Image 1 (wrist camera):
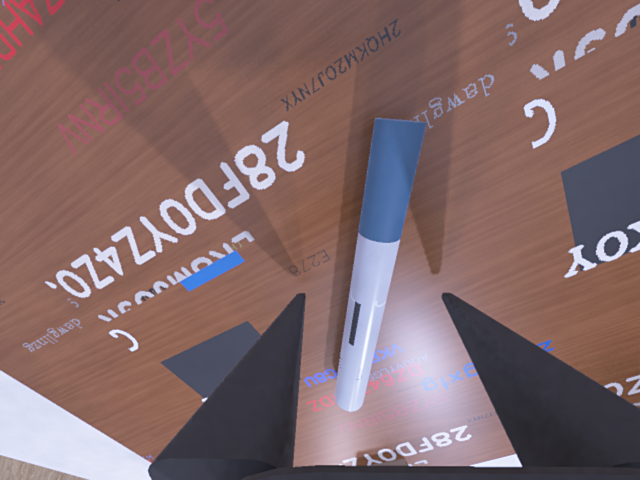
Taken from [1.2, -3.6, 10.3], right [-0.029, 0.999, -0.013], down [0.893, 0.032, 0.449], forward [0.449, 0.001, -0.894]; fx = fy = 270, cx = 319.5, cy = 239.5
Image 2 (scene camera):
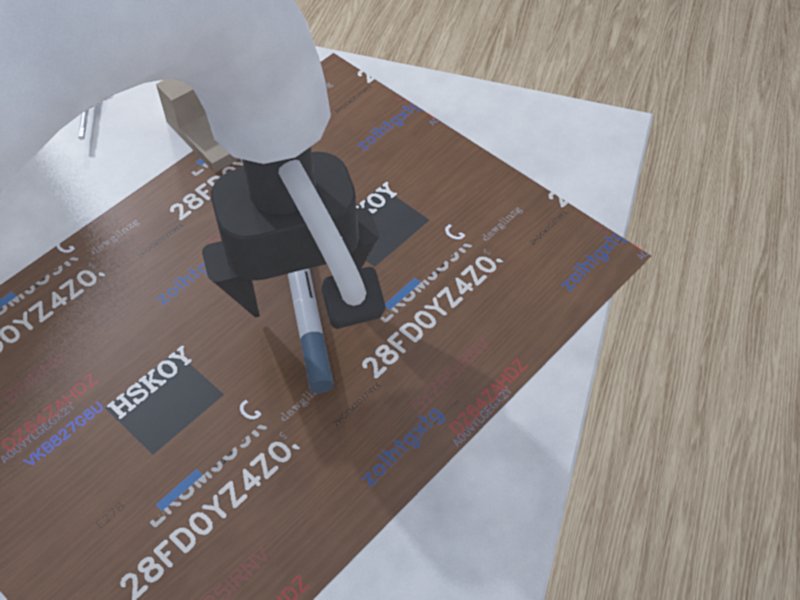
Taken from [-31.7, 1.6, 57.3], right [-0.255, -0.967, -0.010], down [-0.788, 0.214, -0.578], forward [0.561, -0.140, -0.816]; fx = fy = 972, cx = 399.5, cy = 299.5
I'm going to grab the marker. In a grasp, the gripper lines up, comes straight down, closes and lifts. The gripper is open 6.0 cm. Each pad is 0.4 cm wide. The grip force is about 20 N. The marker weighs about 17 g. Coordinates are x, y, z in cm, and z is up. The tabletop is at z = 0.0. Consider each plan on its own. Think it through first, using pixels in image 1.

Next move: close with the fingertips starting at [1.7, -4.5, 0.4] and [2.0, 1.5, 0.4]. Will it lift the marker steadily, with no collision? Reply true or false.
Open fingertips: [297, 121] and [473, 136]
Their height above the table: 0.4 cm
Way in: clear.
The fingers overlap it by 1.2 cm from their tips.
Width at the pads: 1.6 cm
Once gripped, the pads press on it head-on.
Weight: about 17 g
Center of mass: [367, 294], 6.7 cm horizontally from the middle of where it's gripped
The pads can hold that.
Answer: true

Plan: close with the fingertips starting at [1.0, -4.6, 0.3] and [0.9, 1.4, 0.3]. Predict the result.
Open fingertips: [294, 94] and [478, 100]
Their height above the table: 0.3 cm
Way in: clear.
Between the pads: nothing. They close 0.4 cm to the side of it.
Answer: The fingers miss it, and close on air.

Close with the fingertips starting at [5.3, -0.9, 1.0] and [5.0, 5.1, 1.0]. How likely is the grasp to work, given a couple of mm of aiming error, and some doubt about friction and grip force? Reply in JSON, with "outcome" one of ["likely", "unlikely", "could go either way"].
Open fingertips: [392, 228] and [555, 226]
Their height above the table: 1.0 cm
Way in: a finger hits the marker at [387, 233].
Answer: {"outcome": "unlikely"}
